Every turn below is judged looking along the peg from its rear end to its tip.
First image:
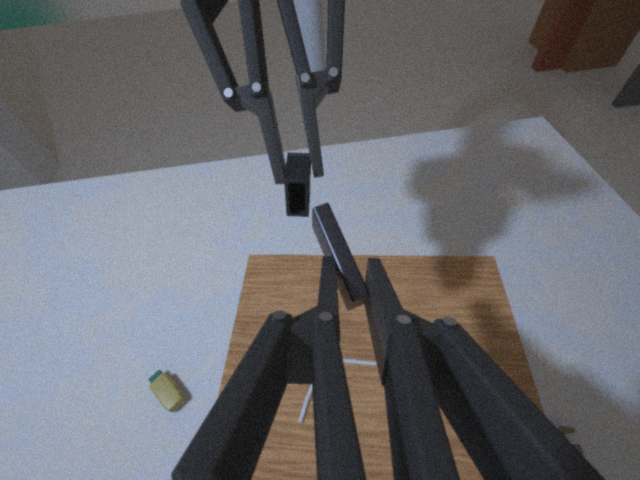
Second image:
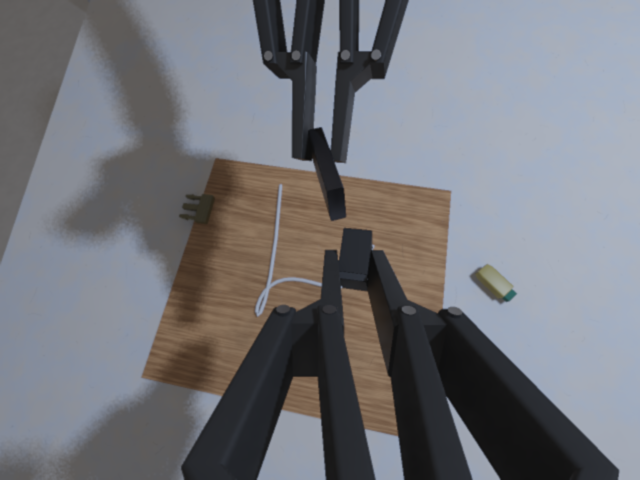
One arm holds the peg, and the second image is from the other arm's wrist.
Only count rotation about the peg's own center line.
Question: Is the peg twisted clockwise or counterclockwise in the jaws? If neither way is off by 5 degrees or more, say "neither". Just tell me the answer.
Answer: neither

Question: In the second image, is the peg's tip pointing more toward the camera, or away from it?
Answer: Toward
